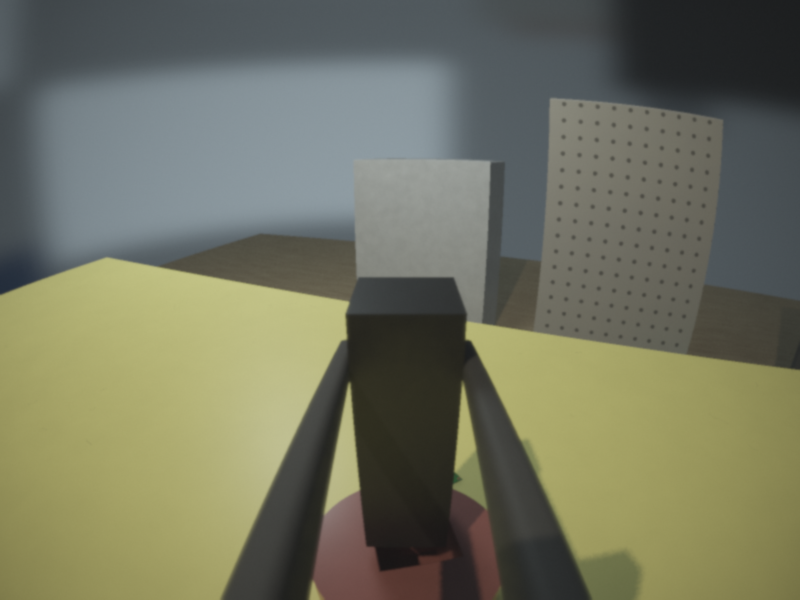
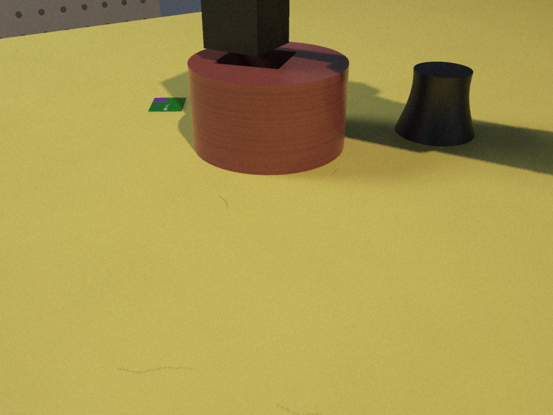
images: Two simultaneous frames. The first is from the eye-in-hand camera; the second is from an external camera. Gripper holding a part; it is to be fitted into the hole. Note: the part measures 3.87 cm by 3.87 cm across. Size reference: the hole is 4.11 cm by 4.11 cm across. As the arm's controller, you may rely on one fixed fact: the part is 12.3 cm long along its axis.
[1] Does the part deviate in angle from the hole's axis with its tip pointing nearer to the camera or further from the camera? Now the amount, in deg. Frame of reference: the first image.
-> 0 degrees

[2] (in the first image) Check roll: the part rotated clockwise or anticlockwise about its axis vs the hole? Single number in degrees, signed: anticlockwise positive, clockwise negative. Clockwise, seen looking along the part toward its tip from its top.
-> -12

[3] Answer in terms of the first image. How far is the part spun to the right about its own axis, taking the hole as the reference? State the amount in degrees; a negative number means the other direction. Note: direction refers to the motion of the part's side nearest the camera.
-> -12

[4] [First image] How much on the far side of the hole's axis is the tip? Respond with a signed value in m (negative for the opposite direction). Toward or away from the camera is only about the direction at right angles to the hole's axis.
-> 0.0046

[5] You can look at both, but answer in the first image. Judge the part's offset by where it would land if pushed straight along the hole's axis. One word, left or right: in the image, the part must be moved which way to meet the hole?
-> right

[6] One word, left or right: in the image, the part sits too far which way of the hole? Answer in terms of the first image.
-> left
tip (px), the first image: [406, 518]
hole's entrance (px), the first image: [412, 533]
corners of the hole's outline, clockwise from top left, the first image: [368, 510], [440, 499], [462, 555], [380, 570]
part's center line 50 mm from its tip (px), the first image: [406, 449]
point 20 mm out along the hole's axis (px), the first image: [413, 510]
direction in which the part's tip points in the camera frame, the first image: [0.00, 0.94, 0.33]
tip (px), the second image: [247, 45]
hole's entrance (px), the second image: [256, 57]
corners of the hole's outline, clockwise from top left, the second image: [213, 62], [237, 46], [296, 51], [277, 68]
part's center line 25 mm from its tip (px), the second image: [246, 3]
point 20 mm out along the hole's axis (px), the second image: [256, 24]
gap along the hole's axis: 0.0076 m
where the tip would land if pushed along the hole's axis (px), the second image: [247, 57]
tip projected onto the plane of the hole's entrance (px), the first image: [406, 526]

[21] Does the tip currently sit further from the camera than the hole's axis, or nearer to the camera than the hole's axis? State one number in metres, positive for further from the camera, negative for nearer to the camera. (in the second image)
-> -0.0005
